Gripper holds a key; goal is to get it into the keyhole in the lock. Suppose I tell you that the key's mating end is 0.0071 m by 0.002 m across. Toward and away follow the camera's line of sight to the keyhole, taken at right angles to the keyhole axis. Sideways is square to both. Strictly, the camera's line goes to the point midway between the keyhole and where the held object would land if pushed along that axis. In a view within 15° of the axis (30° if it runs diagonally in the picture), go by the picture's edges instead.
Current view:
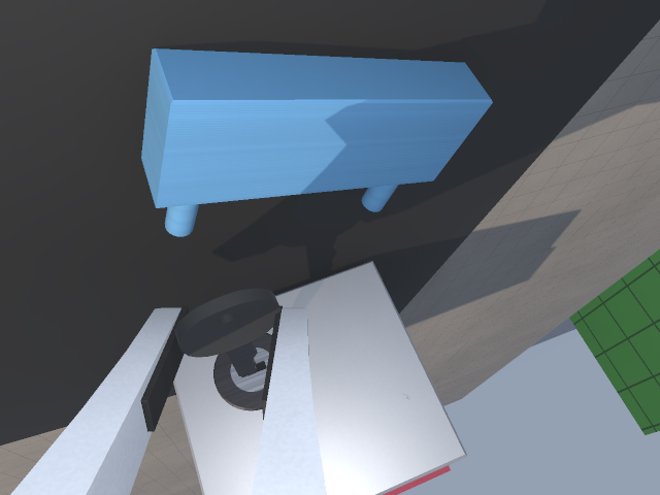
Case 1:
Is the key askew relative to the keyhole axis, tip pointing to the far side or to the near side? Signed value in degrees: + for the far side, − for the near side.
-1
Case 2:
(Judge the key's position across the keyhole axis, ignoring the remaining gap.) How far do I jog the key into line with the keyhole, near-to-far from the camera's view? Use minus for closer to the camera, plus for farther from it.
+1.4 mm
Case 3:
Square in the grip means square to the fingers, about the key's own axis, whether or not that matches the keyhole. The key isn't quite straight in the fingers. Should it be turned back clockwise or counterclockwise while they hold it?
It should be turned back clockwise, 24 degrees.
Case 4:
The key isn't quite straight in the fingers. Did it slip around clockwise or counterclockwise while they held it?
It slipped around counterclockwise, 24 degrees.
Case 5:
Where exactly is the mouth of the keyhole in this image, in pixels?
(253, 369)
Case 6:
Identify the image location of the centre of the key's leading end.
(251, 371)
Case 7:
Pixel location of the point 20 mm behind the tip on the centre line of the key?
(241, 348)
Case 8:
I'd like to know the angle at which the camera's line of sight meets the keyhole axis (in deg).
16
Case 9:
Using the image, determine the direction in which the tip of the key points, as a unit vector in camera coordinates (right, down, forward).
[0.00, 0.49, 0.87]
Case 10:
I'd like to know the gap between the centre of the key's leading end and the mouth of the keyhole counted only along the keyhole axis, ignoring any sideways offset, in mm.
3.9
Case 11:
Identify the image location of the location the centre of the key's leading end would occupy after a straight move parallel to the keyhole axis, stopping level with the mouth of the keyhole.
(252, 374)
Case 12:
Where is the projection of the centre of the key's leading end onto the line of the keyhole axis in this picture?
(251, 365)
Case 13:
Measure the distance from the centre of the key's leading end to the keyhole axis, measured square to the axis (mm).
1.6
